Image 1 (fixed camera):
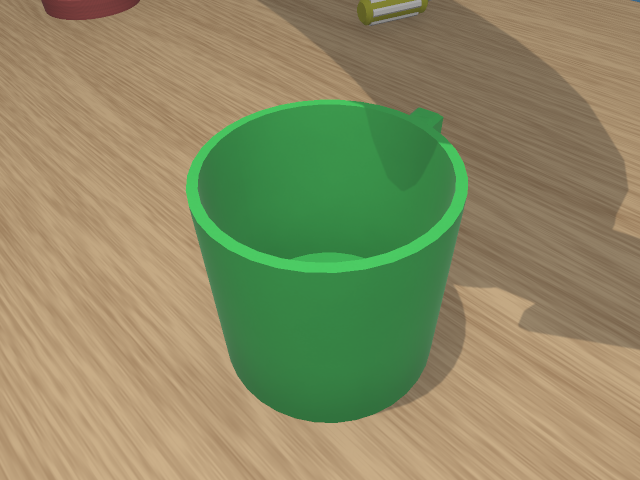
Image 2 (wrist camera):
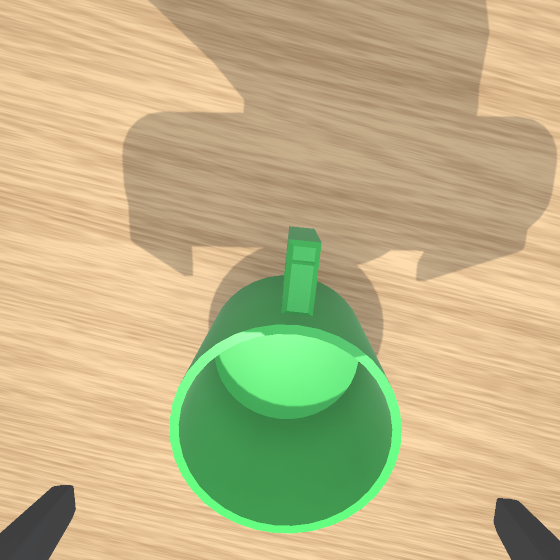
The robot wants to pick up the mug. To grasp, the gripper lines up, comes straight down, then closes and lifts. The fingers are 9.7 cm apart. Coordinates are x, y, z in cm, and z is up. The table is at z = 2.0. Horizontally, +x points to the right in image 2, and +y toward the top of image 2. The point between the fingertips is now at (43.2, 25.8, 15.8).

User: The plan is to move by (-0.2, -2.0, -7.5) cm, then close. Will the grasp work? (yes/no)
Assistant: yes

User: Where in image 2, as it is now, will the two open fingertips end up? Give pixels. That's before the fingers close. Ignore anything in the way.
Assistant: (163, 409) and (399, 416)
